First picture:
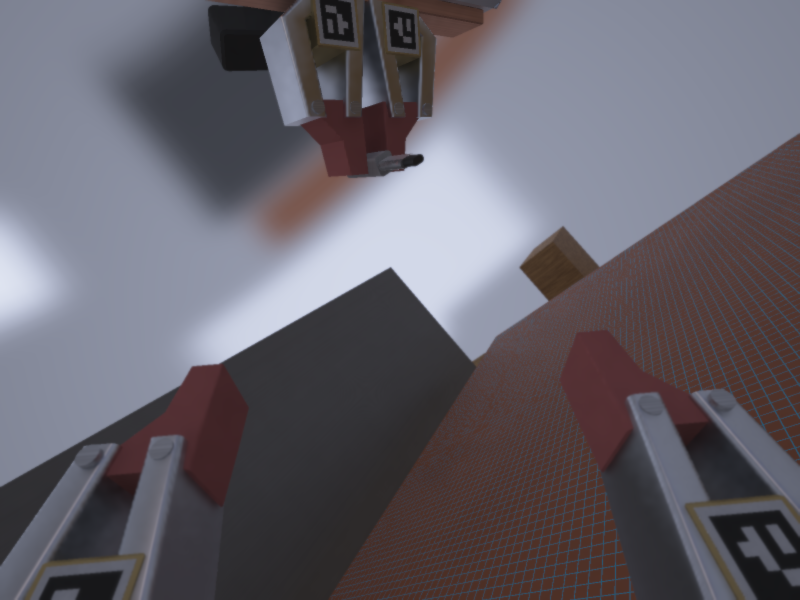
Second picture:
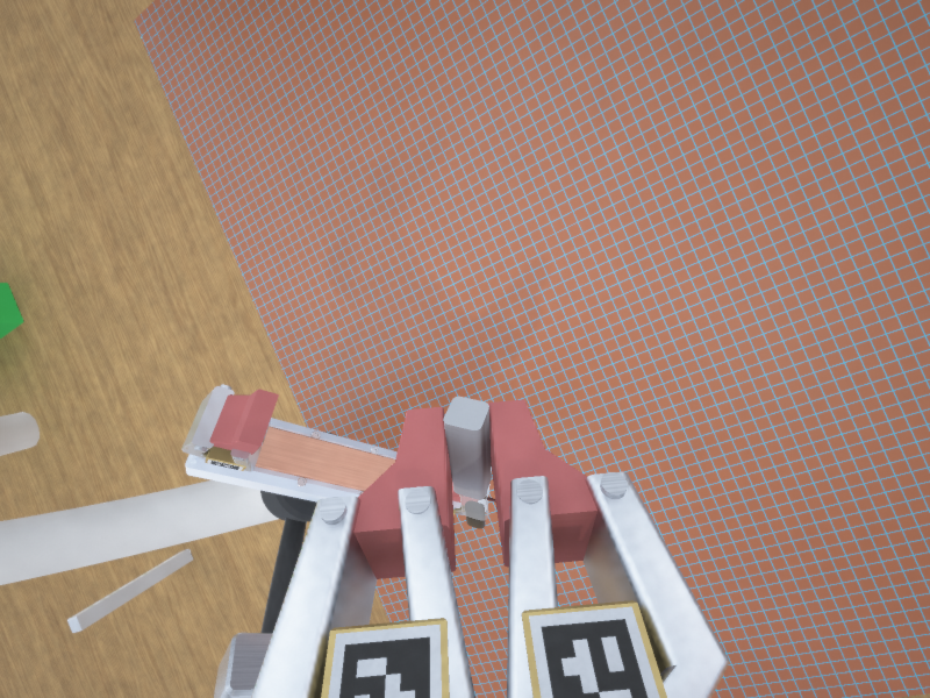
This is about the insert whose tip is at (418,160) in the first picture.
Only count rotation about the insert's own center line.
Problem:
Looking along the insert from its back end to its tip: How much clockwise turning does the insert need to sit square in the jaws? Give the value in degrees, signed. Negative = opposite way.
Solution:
-23

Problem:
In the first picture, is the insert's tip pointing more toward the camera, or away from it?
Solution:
Toward
